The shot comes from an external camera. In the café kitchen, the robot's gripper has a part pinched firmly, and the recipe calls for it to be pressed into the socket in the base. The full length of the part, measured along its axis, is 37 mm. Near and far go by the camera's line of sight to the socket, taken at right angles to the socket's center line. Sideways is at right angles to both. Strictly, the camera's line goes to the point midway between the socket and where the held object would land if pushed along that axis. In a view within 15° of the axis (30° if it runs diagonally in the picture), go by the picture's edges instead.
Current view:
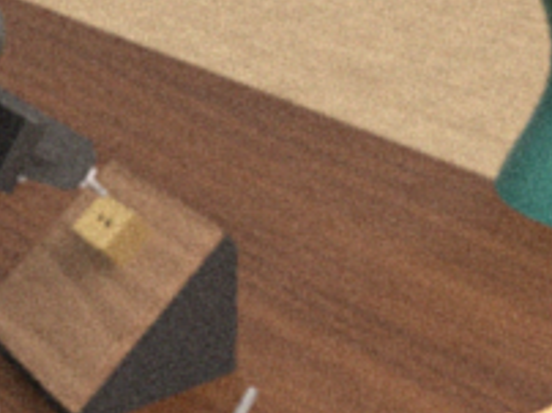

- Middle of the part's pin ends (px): (99,193)
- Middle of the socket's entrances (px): (102,220)
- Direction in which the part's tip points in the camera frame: [0.52, 0.65, 0.56]
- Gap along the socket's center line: 24.6 mm
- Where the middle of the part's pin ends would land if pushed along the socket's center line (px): (145,239)
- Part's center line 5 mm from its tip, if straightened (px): (89,183)
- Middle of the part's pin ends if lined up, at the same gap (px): (57,176)
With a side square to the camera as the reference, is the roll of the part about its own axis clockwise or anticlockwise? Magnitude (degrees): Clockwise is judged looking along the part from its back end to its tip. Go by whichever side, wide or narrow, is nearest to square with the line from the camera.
Unclear from this view: probably between 24.0° clockwise and 24.0° anticlockwise. A closer look or another angle would help.
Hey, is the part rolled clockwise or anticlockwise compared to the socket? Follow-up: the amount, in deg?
Unclear from this view: somewhere between 13.0° clockwise and 35.0° anticlockwise. A closer look or another angle would help.
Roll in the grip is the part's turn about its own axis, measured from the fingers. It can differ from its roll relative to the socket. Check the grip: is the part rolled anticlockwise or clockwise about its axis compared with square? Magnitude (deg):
Unclear from this view: somewhere between 15.0° clockwise and 33.0° anticlockwise. I'd look again from closer, or from another side.
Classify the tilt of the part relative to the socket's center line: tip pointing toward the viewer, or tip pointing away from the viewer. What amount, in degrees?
Hard to tell from this view: probably between 30.0° toward and 6.0° away. I'd look again from closer, or from another side.
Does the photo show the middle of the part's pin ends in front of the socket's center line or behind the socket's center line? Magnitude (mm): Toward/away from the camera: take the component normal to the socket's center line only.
In front, 22.0 mm
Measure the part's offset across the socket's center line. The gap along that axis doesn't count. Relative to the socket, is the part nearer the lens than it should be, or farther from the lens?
Nearer
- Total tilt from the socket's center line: 0.0°
